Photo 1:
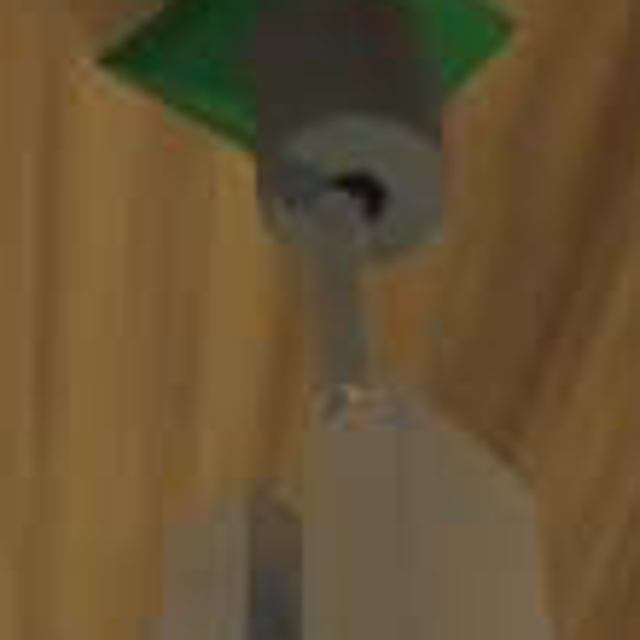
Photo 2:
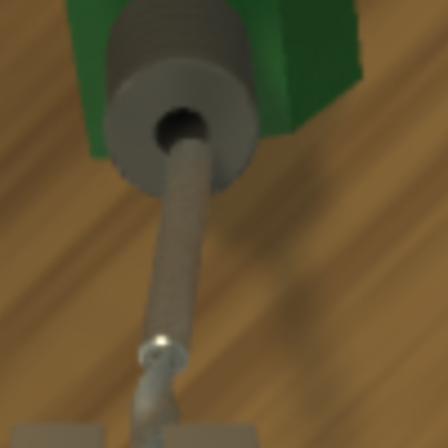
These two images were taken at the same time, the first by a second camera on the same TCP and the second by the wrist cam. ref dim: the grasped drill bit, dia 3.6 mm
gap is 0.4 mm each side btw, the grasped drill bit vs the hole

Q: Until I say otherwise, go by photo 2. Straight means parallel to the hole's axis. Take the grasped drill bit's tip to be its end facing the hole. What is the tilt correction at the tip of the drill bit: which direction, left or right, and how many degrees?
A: Left, 7°
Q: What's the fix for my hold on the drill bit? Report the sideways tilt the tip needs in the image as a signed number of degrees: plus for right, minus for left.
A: -7°
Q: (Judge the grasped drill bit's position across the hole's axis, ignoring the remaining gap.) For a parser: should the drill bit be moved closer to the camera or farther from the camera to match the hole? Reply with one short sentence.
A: It should be moved closer to the camera.
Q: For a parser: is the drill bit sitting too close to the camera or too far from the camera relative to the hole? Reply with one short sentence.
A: It is too far from the camera.
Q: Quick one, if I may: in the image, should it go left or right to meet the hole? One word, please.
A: left
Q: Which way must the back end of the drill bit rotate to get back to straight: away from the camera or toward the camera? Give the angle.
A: Toward the camera, 10°
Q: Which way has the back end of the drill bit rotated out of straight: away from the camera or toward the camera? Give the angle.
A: Away from the camera, 10°
